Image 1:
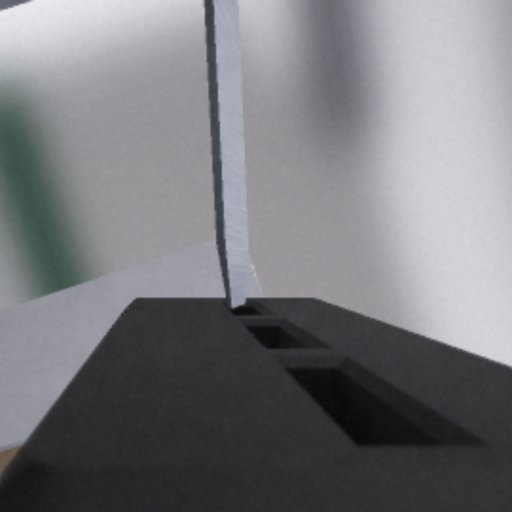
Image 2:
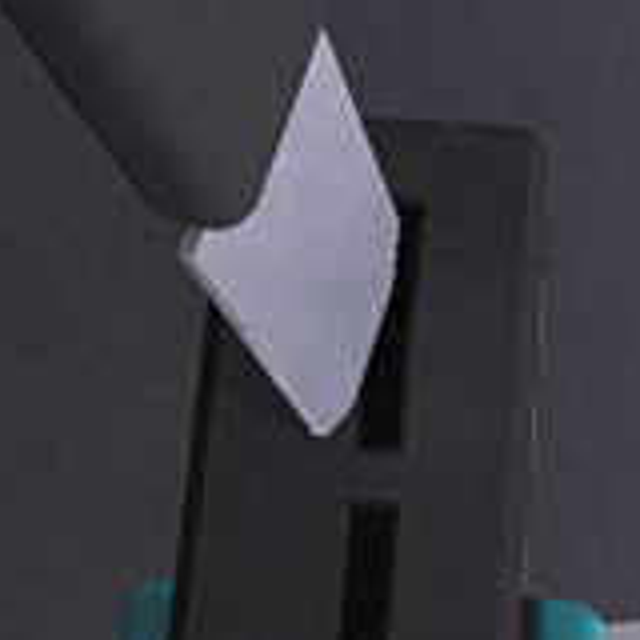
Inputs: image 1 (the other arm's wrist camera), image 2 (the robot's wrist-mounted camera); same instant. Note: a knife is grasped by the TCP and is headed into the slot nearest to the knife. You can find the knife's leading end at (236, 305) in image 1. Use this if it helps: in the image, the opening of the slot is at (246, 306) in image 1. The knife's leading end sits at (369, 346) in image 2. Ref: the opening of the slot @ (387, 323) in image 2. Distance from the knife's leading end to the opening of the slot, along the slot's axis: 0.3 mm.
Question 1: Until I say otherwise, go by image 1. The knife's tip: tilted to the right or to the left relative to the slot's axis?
Right

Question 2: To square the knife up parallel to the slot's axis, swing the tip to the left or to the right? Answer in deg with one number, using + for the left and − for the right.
4

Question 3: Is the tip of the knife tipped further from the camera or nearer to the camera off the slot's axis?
Nearer

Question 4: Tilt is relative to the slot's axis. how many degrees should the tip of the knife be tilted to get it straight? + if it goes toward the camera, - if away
-2°

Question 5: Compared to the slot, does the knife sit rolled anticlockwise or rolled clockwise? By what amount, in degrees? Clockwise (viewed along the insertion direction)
13° clockwise

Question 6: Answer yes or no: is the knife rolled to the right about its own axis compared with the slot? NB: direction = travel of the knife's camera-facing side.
No

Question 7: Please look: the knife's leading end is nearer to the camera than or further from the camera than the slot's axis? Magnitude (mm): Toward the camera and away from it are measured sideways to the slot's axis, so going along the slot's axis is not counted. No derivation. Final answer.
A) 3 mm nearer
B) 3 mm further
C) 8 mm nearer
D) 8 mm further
A

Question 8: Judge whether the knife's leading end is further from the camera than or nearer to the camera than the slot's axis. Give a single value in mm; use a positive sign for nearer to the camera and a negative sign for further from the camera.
3

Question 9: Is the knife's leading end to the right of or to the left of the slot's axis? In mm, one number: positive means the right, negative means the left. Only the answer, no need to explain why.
-1

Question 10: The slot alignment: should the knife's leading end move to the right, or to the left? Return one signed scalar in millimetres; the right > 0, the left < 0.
1
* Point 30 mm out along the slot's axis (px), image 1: (252, 70)
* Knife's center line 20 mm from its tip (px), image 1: (229, 150)
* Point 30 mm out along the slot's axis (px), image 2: (365, 246)
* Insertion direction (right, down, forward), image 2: [-0.08, 0.30, 0.95]
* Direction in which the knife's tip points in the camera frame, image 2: [-0.01, 0.34, 0.94]
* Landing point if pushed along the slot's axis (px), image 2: (369, 347)
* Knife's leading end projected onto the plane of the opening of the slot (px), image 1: (236, 308)
